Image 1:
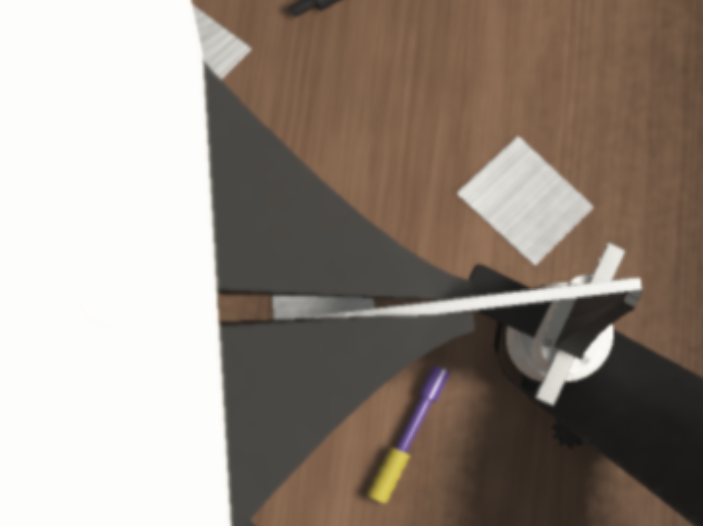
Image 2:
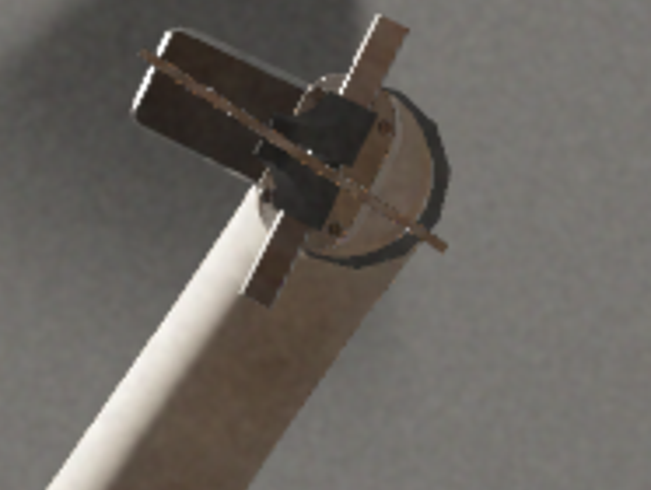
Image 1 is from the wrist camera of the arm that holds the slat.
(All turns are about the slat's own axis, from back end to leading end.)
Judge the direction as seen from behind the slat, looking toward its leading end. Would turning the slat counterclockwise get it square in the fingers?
No
